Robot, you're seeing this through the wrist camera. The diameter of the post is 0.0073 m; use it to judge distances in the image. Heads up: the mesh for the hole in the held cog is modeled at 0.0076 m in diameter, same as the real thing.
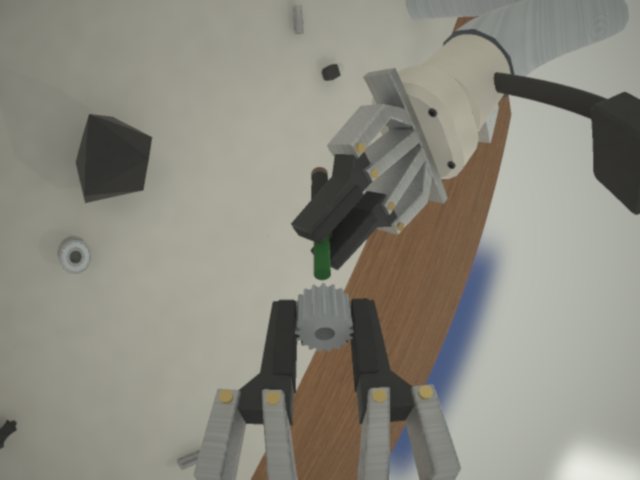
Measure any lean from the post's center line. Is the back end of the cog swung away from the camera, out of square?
No
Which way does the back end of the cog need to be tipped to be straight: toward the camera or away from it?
The back end needs to be tipped away from the camera.
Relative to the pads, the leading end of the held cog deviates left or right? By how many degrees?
1° left
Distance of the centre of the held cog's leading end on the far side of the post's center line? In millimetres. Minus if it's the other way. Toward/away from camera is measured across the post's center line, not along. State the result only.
4.4
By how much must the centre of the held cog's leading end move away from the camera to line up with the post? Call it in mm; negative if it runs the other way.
-4.4
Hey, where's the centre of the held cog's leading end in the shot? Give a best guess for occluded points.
(323, 303)
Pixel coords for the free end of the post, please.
(322, 274)
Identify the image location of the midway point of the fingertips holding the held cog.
(323, 312)
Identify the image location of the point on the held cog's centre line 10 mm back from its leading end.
(324, 321)
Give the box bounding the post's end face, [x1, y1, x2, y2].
[313, 268, 330, 280]
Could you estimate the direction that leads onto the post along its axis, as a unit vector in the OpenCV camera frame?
[-0.01, -0.64, 0.77]
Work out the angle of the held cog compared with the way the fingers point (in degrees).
6
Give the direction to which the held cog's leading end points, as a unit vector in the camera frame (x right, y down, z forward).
[-0.03, -0.56, 0.83]
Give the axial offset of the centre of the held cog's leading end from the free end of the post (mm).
12.1
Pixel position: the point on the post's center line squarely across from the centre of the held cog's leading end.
(322, 296)
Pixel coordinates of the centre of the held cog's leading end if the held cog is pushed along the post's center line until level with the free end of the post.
(322, 281)
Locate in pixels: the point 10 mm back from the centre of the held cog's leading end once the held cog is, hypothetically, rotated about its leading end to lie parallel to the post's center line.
(323, 323)
